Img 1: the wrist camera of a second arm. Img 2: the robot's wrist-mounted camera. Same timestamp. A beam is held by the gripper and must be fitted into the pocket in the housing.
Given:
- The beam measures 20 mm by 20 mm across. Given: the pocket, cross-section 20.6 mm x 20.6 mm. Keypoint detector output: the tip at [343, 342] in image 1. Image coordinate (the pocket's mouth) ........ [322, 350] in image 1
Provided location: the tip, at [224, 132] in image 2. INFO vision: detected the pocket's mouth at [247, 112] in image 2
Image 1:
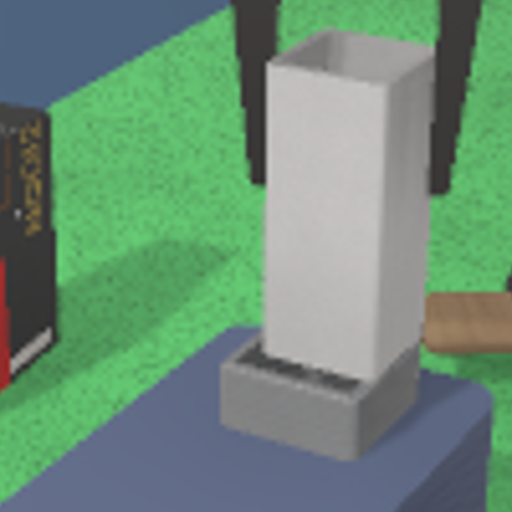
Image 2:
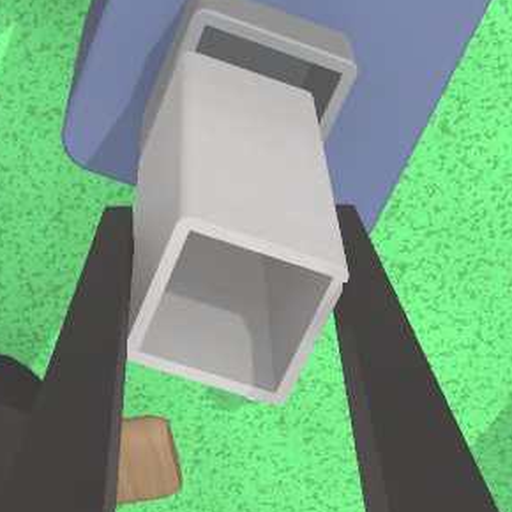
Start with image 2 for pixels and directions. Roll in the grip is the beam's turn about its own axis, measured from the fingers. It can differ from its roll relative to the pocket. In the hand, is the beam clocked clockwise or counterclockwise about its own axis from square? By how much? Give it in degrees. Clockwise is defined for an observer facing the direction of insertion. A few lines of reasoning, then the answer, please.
Across its tip, its midline runs from [159, 109] to [289, 154]
Square in the fingers, that would run from [155, 132] to [294, 131]
So it's rolled about 21° clockwise
=> clockwise, 21°
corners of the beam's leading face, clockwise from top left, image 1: [259, 353], [316, 305], [425, 332], [372, 383]
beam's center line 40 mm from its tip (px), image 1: [352, 106]
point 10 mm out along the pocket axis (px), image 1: [323, 294]
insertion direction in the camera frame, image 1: [0.00, 0.87, 0.49]
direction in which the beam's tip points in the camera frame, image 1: [0.00, 0.87, 0.49]
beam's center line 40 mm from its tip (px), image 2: [232, 277]
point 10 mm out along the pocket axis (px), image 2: [249, 143]
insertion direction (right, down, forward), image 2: [0.01, -0.49, 0.87]
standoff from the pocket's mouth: 0.1 mm
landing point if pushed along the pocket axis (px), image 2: [224, 131]
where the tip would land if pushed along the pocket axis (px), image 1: [343, 343]
